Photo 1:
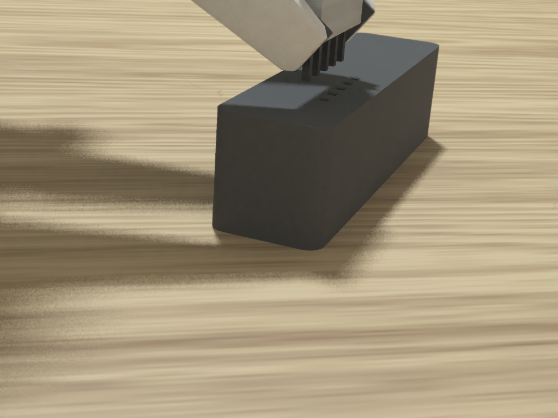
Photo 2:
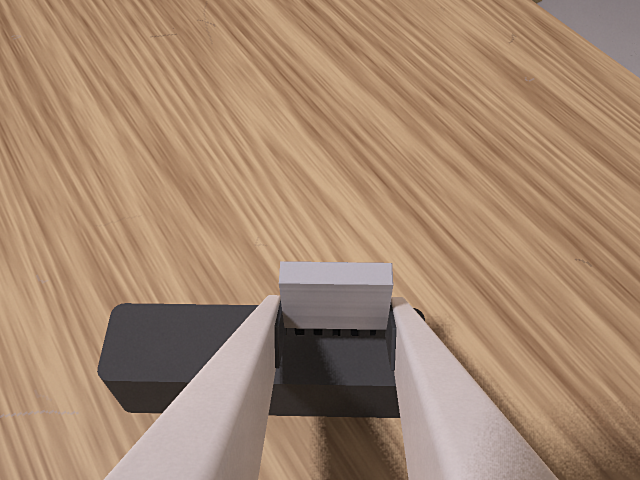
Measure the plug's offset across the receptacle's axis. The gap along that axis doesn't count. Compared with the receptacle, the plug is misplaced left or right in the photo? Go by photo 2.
Right

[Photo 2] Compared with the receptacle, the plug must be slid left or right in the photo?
Left

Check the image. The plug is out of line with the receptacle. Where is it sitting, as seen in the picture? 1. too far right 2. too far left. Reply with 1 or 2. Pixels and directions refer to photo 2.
1

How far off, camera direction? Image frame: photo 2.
2.5 mm too close to the camera.
